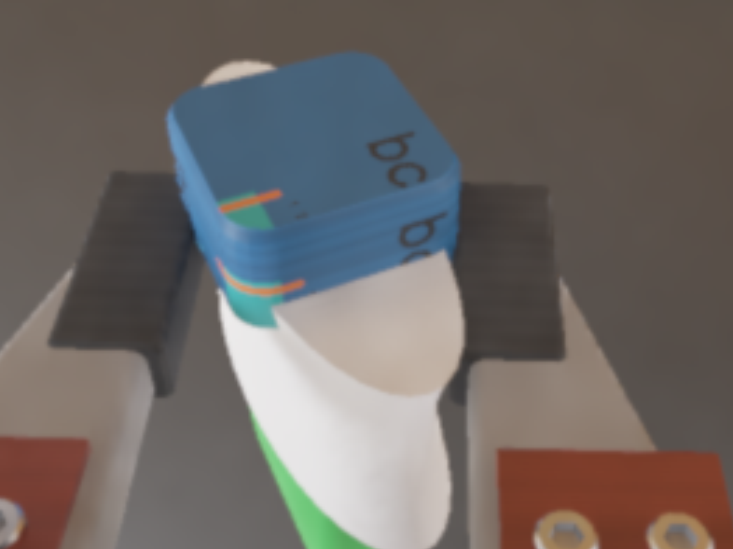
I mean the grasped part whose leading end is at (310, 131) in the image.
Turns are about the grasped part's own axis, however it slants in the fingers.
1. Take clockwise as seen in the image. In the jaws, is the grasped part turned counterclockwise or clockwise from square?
counterclockwise
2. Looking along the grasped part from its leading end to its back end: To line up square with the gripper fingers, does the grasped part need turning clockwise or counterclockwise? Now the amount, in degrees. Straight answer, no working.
clockwise, 27°
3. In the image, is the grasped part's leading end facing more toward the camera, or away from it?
toward
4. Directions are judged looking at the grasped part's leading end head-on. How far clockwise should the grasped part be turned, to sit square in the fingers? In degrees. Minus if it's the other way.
27
